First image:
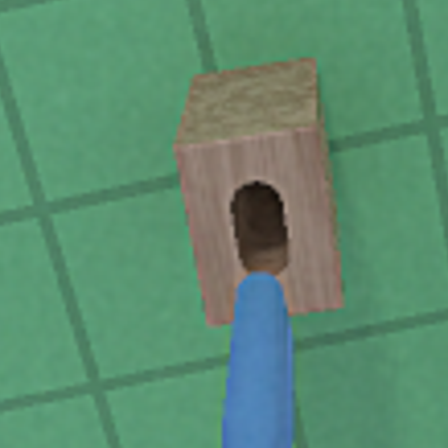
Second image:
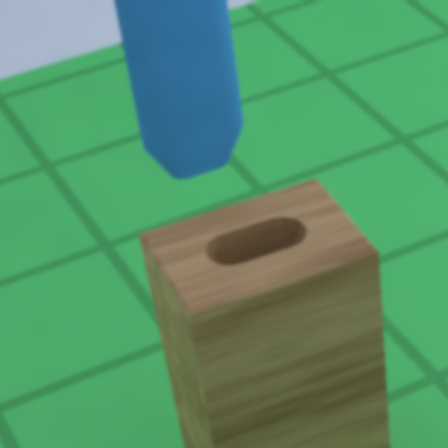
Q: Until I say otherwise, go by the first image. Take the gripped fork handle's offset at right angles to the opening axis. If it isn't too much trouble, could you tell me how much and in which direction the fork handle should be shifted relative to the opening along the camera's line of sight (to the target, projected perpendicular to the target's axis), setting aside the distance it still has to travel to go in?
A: 5.0 mm toward the camera

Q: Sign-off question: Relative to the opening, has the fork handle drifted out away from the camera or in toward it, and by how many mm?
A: Out away from the camera, 5.0 mm

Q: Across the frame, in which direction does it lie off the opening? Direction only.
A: right

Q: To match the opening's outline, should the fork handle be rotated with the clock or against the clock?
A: with

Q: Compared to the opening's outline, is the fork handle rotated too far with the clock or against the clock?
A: against
